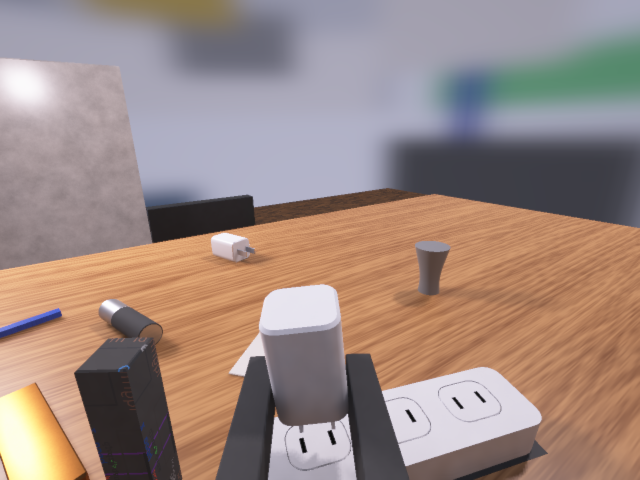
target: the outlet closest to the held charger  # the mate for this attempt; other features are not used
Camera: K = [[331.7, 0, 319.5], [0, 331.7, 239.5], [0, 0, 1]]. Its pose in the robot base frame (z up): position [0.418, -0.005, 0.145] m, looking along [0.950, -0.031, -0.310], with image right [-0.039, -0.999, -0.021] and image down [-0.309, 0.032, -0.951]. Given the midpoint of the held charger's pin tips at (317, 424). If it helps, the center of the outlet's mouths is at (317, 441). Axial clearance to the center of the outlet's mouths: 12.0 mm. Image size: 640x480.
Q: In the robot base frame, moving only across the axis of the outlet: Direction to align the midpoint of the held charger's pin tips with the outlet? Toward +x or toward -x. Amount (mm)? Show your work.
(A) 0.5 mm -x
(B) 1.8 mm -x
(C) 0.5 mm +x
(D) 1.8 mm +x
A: Move to the right ≈ 0.0 mm, along [-0.03, -1.00, -0.02]
Move further from the camera ≈ 1.8 mm, along [1.00, -0.03, 0.07]
x: 0.0 × -0.03 + 1.8 × 1.0 = 1.8 mm
Answer: D
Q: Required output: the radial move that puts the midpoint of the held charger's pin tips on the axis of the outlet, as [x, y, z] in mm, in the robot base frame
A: [1.8, -0.1, 0.1]
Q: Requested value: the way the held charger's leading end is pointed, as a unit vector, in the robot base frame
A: [0.09, -0.08, -0.99]
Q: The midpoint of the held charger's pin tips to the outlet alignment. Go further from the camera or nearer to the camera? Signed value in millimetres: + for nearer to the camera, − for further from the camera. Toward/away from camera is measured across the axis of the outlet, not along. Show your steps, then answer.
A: Leading end at (317, 424), outlet at (317, 441)
Gap along the axis ≈ 12.0 mm
Pushed straight in, it lands at (317, 445)
Its miss has a component of 4.0 px nearer to the camera
Scale that way ≈ 2.24 px/mm
Offset = 4.0 / 2.24 = 1.8 mm
Answer: -1.8
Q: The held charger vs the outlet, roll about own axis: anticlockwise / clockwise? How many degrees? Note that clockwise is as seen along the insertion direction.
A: Clockwise, 14°
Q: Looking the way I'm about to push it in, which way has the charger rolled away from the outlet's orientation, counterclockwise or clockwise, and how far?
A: Clockwise, 14°.
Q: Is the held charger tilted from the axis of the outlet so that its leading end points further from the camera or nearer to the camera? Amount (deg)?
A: Further, 1°
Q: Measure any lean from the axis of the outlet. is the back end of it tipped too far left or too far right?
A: left
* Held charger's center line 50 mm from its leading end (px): (302, 323)
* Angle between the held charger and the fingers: 89°
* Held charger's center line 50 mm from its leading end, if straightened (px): (317, 321)
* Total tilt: 6°
